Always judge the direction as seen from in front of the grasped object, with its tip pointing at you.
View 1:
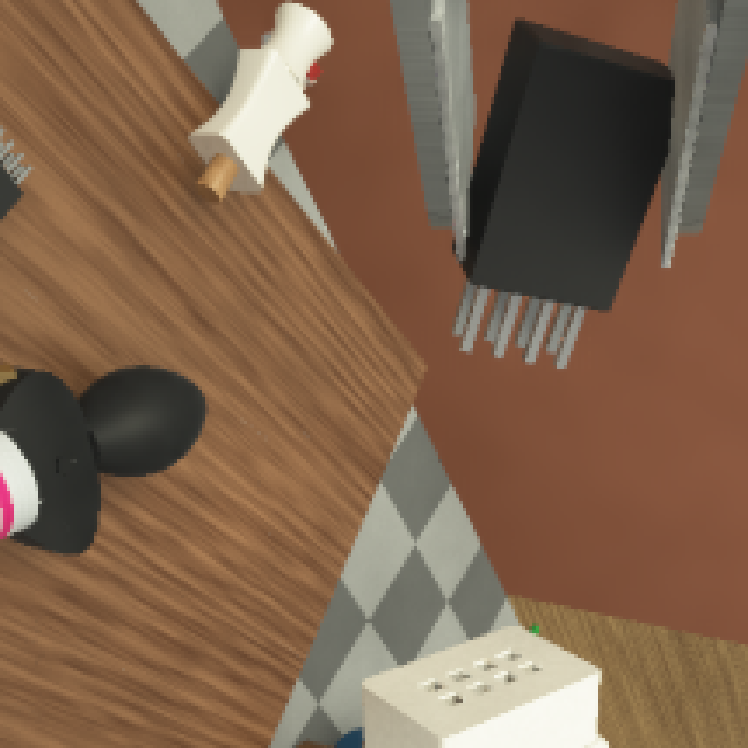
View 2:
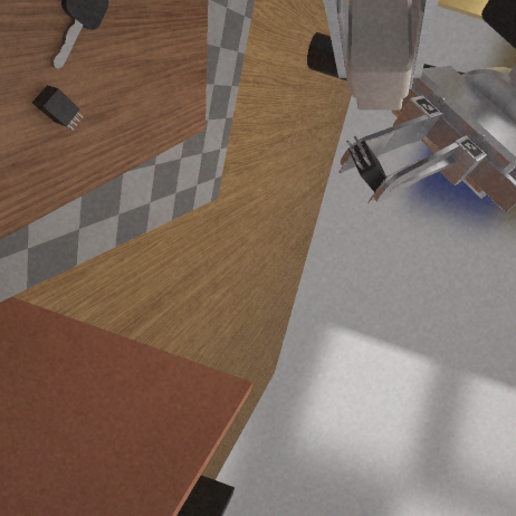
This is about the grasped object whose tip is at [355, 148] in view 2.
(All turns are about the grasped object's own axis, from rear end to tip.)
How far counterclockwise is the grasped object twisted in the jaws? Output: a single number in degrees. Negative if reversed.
-18
